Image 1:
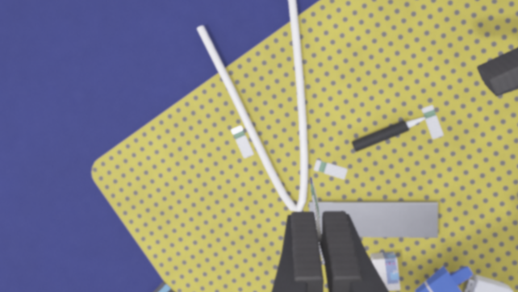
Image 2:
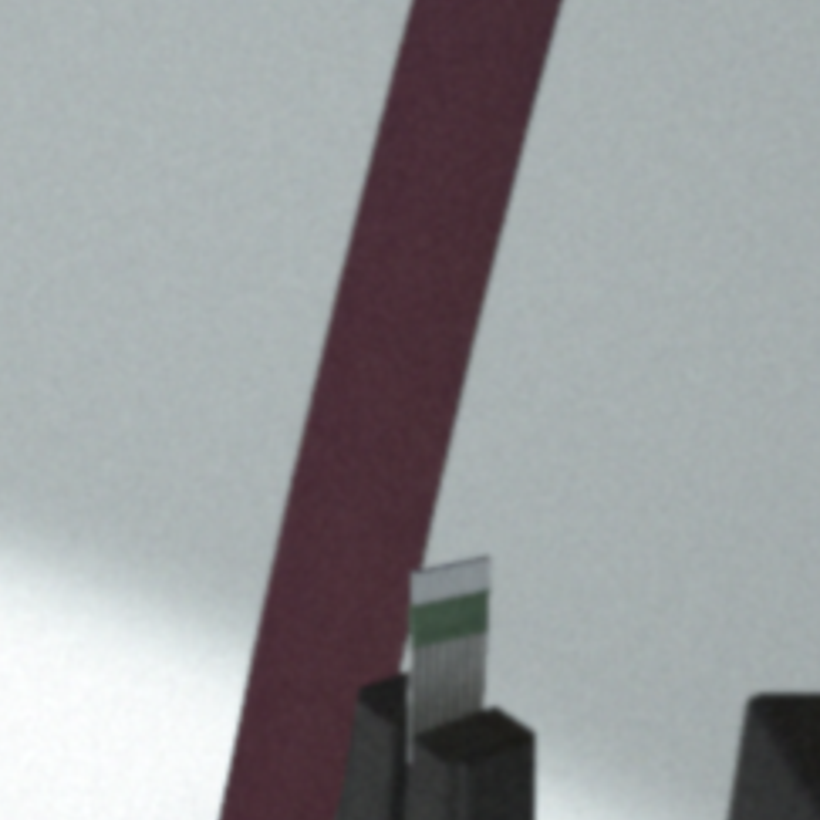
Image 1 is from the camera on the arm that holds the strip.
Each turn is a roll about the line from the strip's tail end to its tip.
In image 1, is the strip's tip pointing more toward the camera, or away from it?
away
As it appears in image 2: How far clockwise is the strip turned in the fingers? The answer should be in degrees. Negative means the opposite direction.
13
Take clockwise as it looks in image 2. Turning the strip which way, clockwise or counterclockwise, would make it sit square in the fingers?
counterclockwise
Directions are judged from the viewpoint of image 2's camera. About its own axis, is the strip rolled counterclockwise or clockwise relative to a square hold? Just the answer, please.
clockwise
